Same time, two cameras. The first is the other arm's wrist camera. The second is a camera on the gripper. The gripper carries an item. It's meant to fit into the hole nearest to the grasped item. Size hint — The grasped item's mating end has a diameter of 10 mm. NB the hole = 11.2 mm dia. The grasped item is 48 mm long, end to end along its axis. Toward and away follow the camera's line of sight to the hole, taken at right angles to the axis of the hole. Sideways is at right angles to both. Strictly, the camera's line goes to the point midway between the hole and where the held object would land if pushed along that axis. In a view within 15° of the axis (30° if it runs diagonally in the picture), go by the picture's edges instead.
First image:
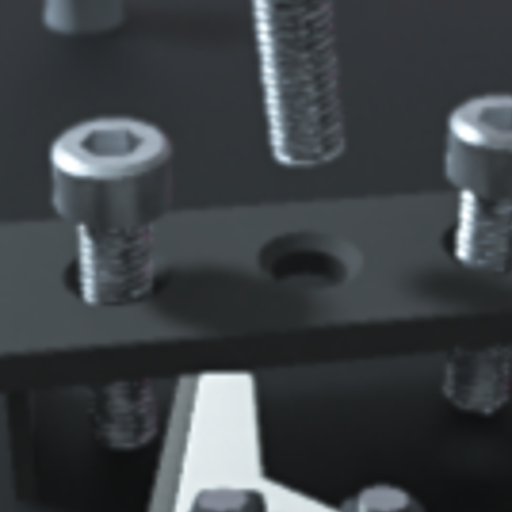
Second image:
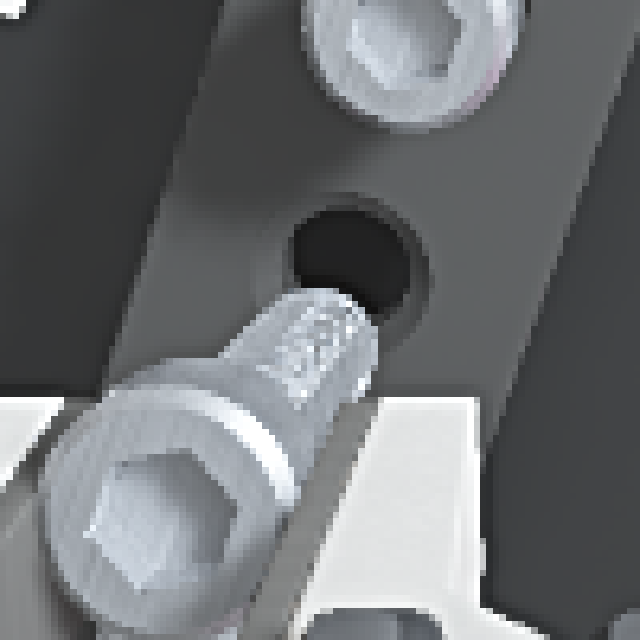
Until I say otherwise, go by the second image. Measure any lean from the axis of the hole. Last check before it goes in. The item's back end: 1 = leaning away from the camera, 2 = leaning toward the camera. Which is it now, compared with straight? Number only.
2
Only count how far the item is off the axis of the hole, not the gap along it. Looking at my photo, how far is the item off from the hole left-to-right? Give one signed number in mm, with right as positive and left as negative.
+1.0 mm
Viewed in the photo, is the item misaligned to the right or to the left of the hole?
Right
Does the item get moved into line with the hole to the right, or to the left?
left
